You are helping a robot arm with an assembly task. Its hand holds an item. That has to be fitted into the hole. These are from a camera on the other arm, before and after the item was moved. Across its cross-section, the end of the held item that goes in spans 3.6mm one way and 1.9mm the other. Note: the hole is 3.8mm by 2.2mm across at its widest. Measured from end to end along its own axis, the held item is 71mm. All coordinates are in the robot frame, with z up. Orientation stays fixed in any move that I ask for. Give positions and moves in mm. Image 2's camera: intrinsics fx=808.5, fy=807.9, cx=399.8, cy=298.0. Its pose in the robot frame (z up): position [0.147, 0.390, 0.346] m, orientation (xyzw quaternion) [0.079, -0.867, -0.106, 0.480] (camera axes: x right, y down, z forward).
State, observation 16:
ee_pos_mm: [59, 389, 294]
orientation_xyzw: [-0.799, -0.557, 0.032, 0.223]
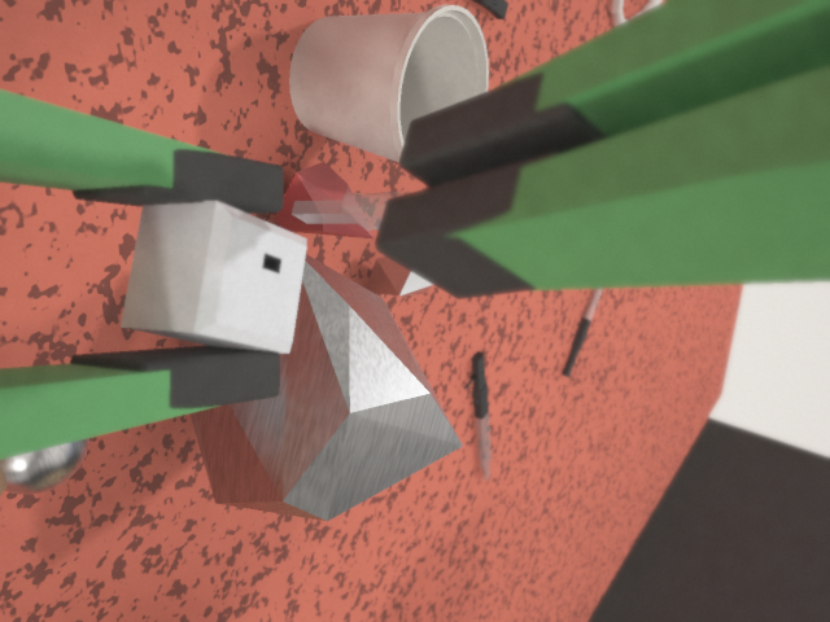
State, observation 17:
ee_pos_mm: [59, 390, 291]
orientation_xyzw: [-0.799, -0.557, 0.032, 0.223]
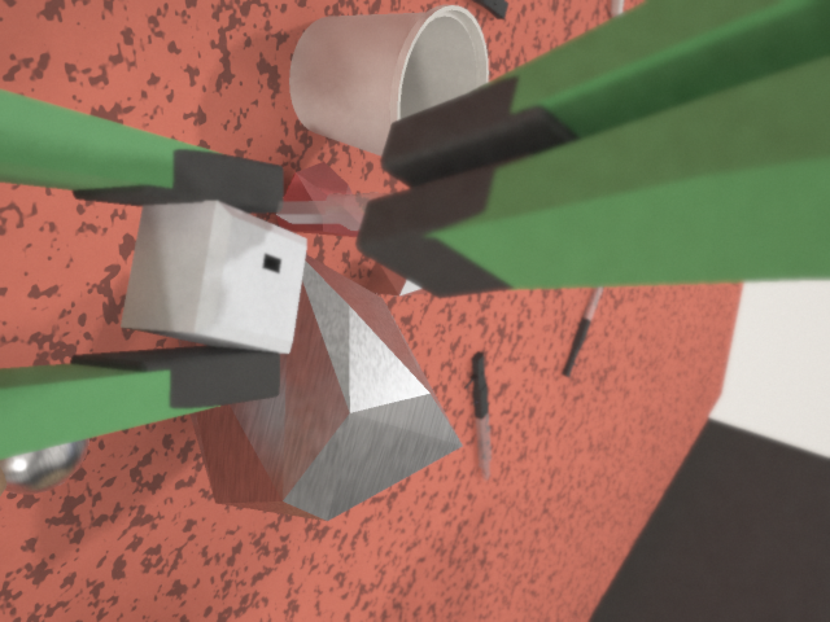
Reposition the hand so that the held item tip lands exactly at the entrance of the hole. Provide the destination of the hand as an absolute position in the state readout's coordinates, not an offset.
[60, 397, 292]
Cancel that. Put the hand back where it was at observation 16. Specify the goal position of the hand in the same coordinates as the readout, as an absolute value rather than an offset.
[59, 389, 294]
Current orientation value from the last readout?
[-0.799, -0.557, 0.032, 0.223]
